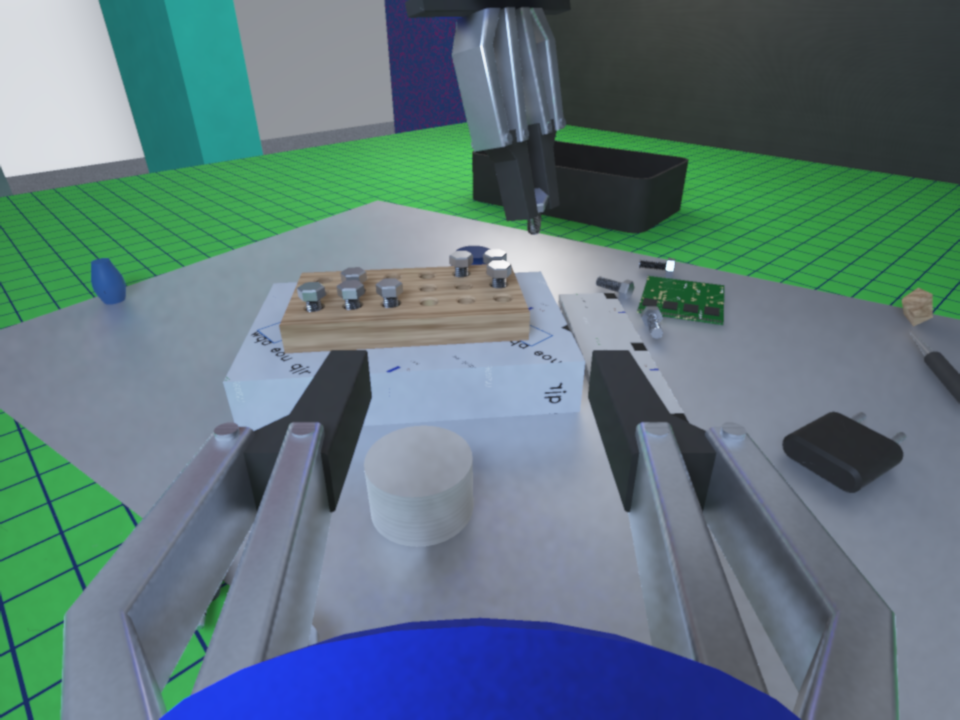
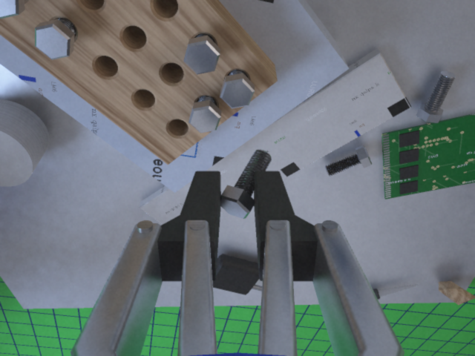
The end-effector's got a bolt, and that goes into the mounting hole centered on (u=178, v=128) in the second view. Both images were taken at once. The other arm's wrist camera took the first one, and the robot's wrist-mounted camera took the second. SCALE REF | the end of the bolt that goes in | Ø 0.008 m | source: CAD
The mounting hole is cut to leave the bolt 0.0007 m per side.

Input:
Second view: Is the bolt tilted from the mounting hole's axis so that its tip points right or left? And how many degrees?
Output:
25 deg right
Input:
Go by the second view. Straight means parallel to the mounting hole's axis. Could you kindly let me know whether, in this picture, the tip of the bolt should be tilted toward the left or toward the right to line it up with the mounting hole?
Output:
The tip should be tilted toward the left.
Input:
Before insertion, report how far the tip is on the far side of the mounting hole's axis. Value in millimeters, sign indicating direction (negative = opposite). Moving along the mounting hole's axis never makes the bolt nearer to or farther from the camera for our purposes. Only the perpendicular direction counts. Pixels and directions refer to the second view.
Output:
-8.2
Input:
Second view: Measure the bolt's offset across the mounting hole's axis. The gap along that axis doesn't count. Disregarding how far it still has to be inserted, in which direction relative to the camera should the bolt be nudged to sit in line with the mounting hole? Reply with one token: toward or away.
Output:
away
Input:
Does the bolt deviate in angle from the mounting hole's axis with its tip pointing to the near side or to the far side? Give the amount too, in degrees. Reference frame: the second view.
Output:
20 deg to the near side
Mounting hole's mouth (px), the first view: [503, 297]
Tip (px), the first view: [533, 230]
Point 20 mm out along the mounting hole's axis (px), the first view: [503, 263]
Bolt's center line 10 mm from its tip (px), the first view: [534, 218]
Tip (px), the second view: [263, 155]
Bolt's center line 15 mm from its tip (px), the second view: [247, 183]
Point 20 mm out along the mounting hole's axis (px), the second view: [172, 154]
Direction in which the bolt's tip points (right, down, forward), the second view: [0.45, -0.76, 0.47]
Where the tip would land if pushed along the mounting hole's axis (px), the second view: [260, 119]
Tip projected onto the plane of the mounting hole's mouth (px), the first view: [532, 273]
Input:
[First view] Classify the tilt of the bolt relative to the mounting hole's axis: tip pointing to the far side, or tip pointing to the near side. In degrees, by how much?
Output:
32 deg to the far side
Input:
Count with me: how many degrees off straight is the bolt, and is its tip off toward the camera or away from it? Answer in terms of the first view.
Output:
32 degrees, away from the camera.
